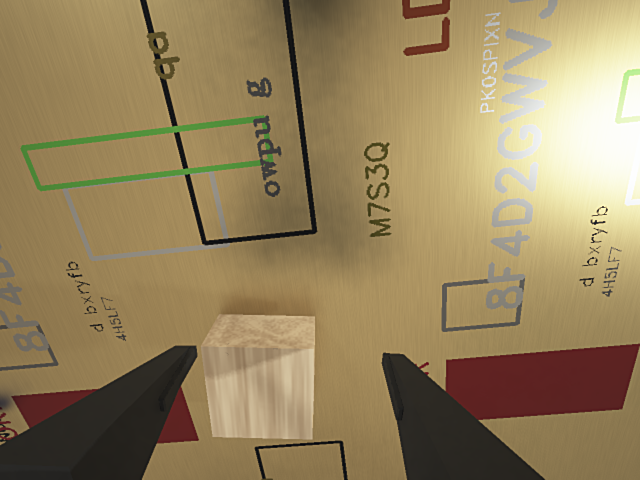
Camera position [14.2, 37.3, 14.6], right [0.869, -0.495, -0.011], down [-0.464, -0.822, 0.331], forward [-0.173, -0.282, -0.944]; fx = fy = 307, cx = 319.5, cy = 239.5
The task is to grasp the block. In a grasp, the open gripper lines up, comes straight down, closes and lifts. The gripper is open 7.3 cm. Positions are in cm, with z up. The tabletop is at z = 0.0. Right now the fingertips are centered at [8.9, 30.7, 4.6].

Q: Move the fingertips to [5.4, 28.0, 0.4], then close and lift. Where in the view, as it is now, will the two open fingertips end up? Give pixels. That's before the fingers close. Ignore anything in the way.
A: [205, 360] and [334, 365]

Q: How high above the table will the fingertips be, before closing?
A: 0.4 cm

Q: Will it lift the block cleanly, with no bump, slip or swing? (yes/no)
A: yes
